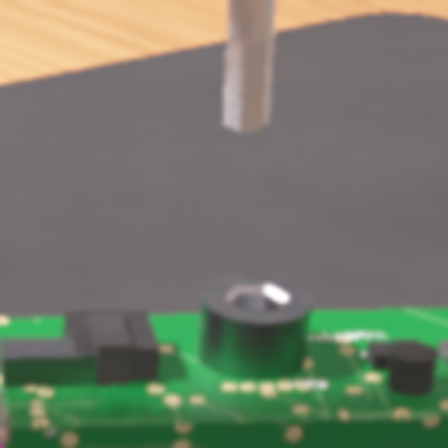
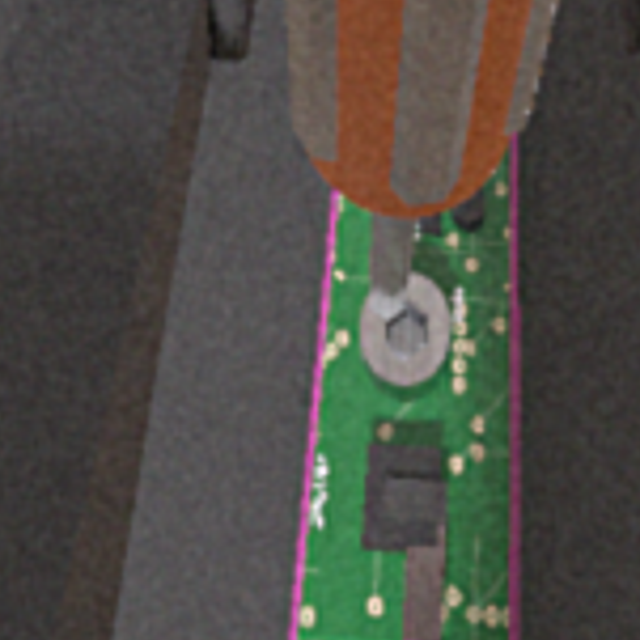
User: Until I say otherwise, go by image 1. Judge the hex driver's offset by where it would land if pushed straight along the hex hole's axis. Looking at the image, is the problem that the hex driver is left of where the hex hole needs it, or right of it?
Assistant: It's left of it.

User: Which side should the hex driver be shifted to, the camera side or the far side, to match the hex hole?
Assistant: The camera side, 1.0 mm.
